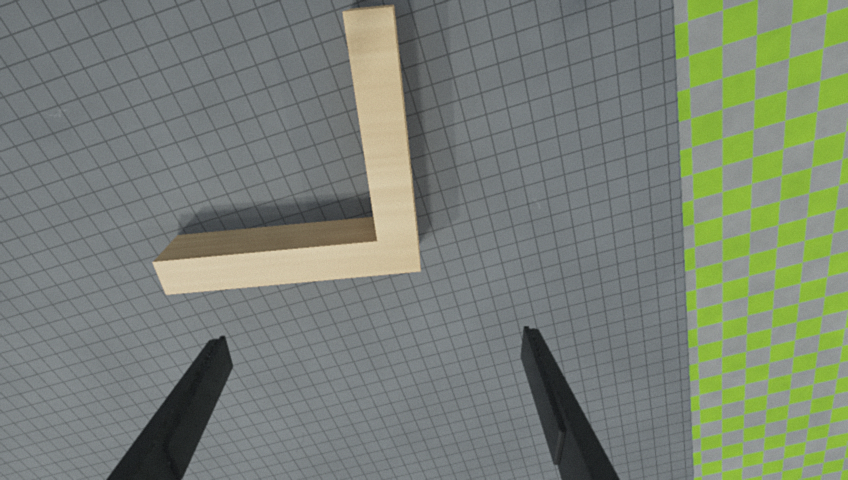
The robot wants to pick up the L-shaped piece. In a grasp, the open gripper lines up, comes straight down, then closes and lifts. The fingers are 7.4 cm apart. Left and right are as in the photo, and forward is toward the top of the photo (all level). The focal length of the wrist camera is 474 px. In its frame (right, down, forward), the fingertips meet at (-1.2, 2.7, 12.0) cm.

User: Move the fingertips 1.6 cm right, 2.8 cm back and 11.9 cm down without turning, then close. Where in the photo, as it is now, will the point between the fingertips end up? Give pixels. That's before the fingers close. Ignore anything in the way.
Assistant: (424, 230)

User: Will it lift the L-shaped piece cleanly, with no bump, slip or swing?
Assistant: No.

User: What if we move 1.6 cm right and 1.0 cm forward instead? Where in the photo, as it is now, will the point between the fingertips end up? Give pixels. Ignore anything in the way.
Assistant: (440, 314)

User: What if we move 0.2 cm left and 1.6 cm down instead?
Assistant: (374, 308)
